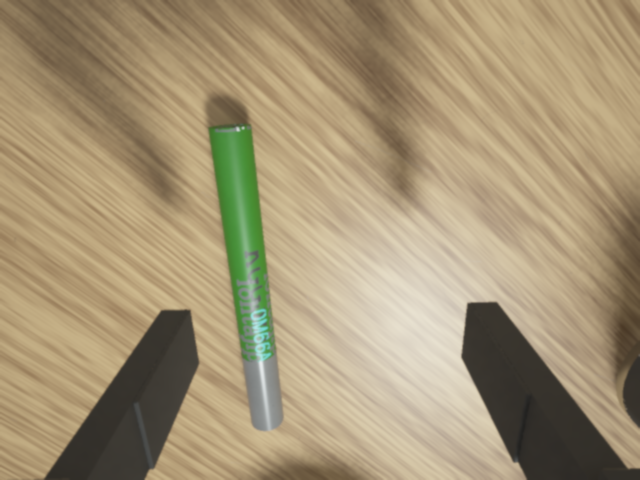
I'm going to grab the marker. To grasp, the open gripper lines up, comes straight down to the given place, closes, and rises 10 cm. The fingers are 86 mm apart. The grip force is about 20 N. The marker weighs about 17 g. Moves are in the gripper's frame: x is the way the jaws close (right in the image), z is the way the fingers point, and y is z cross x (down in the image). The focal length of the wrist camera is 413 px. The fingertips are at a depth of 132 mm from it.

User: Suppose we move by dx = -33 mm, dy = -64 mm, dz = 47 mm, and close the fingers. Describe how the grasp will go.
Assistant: It's held firmly, and lifts cleanly.
